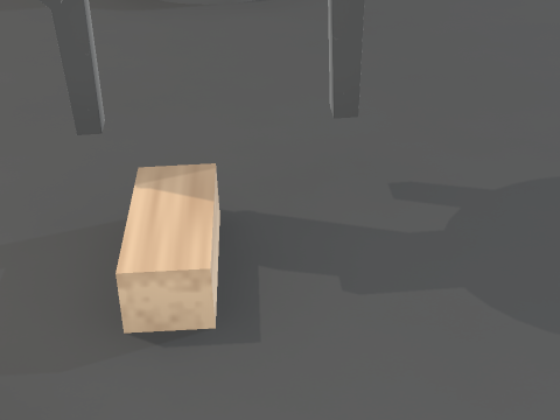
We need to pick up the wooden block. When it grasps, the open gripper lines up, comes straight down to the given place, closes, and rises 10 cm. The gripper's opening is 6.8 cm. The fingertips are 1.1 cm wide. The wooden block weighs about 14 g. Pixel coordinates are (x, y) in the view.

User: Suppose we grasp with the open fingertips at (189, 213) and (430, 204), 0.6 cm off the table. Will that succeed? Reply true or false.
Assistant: false
